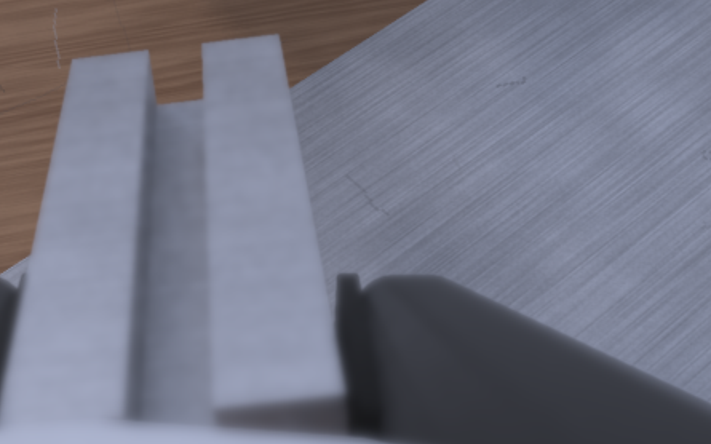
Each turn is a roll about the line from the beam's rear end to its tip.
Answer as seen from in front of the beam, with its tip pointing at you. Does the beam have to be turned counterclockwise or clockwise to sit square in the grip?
Counterclockwise

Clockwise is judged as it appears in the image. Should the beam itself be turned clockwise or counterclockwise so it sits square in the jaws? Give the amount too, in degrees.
Clockwise, 7°
